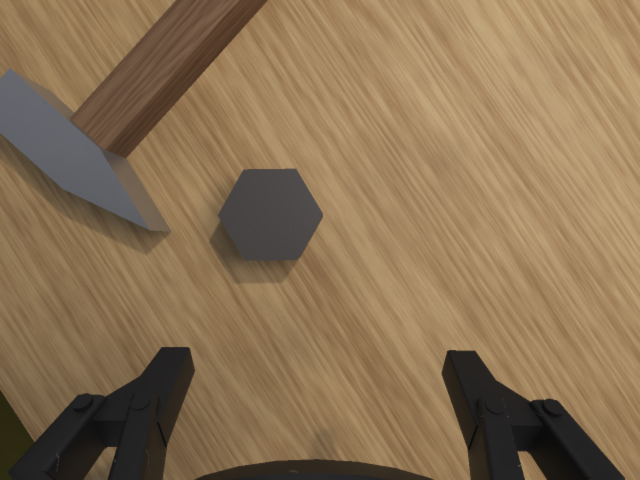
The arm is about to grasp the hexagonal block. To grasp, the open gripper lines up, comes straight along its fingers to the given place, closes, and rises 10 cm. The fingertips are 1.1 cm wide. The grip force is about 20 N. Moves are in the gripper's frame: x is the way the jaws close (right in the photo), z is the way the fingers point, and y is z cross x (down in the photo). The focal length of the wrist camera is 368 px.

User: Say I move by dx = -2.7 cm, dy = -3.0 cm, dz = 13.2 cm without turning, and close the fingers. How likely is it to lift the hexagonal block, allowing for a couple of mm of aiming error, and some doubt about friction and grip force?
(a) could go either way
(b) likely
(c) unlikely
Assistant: c

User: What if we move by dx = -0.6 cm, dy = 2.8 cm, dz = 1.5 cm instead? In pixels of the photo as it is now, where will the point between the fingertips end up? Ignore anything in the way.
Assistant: (303, 381)

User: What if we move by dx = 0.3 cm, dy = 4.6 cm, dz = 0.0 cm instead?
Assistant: (325, 446)

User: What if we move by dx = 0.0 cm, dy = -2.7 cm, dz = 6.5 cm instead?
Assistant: (320, 201)

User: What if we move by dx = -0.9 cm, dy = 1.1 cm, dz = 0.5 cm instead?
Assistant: (291, 371)
